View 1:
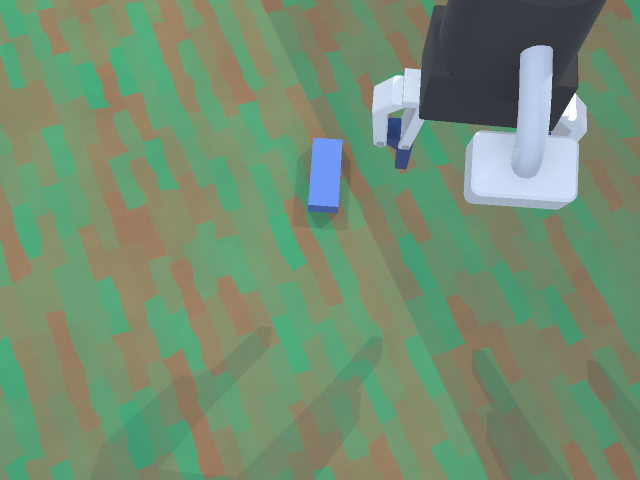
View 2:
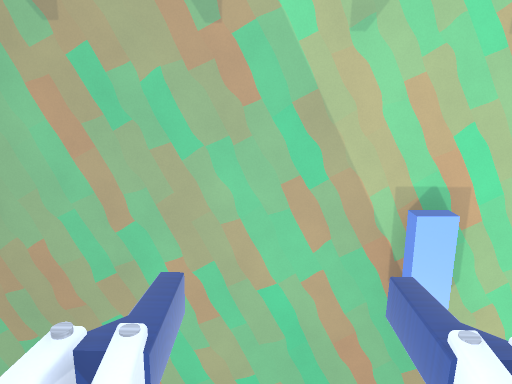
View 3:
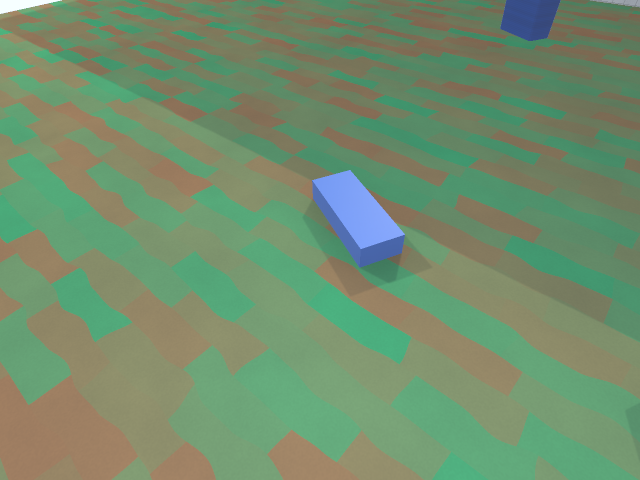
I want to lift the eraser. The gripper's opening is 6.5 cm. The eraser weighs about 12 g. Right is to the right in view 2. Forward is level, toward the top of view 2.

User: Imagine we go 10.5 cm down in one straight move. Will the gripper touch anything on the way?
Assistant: Yes.
